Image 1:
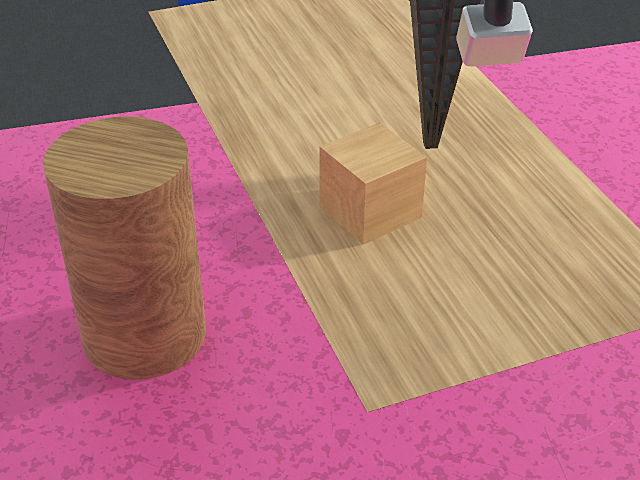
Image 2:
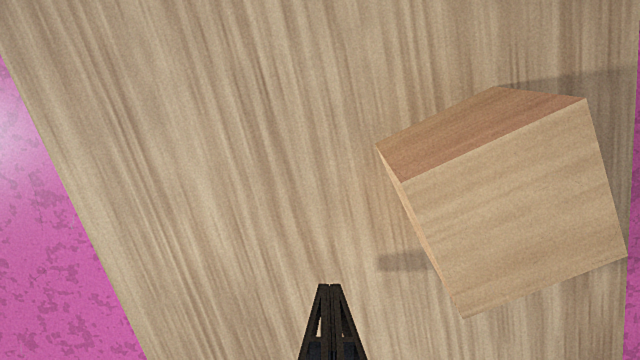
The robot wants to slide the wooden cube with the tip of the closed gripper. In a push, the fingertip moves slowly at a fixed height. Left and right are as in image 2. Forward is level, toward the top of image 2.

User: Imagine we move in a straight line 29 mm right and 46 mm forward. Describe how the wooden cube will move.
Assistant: It slides, and turns clockwise by about 30° (seen from above).
